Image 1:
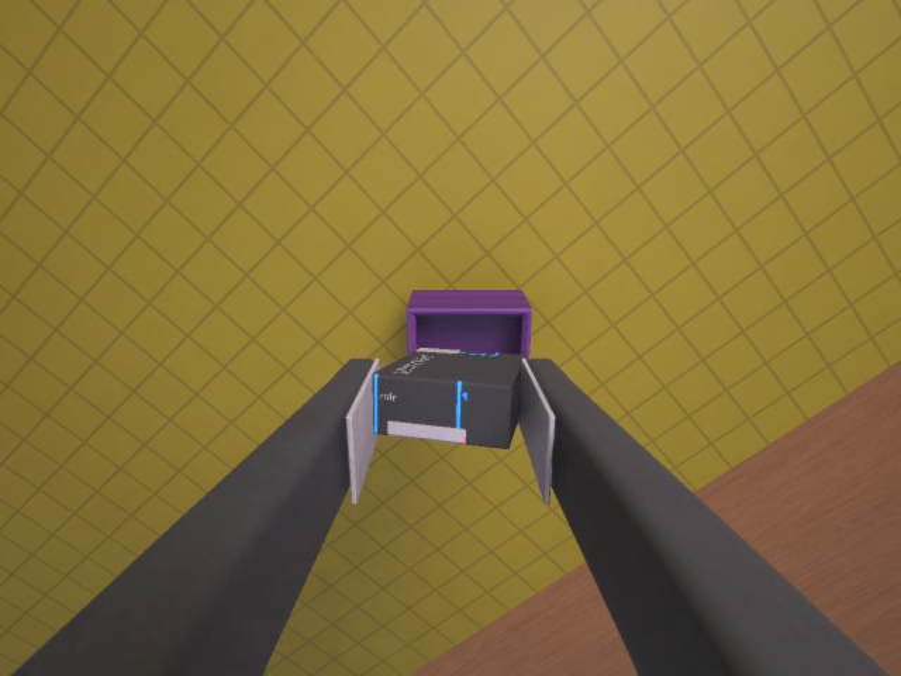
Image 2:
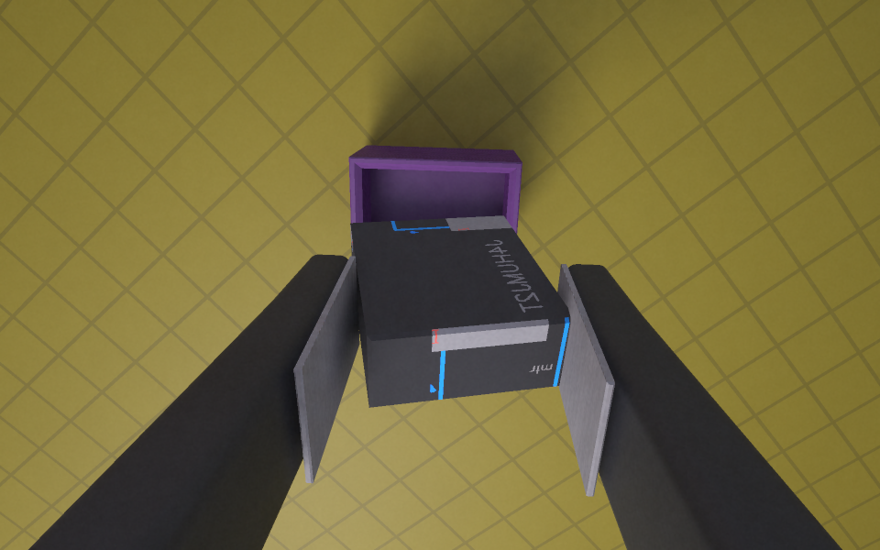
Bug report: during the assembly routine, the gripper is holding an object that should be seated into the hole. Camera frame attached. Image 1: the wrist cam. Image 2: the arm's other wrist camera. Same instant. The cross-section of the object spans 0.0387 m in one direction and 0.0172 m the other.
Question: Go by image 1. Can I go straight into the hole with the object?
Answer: No. Swing the object's back end 13° to the right and 13° further from the camera, pivoting on its leading end. Then push it straight in.
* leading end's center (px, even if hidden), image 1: (472, 374)
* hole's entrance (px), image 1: (469, 344)
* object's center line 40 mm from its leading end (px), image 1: (443, 404)
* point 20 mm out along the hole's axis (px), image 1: (470, 363)
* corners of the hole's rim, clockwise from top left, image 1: (415, 317), (523, 317), (520, 370), (416, 370)
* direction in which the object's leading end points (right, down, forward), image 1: [0.24, -0.14, 0.96]
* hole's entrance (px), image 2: (434, 210)
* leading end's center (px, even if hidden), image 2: (427, 248)
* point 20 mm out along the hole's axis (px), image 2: (430, 226)
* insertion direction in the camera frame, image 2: [0.03, -0.34, 0.94]
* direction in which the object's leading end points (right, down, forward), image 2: [-0.21, -0.52, 0.83]
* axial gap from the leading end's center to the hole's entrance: 35 mm
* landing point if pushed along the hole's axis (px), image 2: (434, 217)
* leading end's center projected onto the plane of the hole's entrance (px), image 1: (468, 340)
